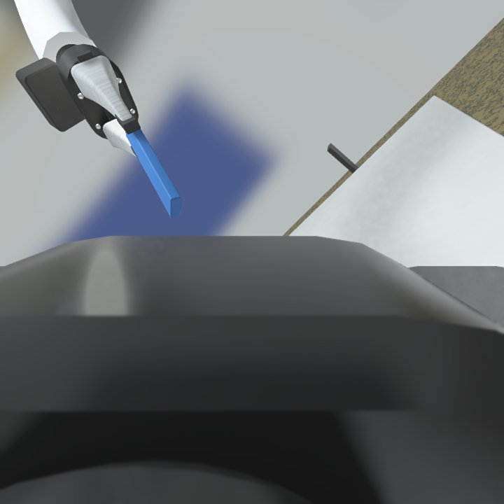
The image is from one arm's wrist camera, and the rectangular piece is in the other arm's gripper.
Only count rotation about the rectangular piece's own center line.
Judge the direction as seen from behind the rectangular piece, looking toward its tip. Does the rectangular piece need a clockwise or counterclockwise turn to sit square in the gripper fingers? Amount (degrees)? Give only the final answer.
Clockwise, 16°
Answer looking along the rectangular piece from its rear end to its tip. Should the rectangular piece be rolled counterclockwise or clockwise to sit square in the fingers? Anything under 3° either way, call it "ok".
Clockwise
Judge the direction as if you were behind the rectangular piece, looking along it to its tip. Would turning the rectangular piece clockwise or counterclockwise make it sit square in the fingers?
Clockwise
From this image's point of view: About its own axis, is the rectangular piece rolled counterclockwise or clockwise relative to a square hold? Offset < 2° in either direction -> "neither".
Clockwise
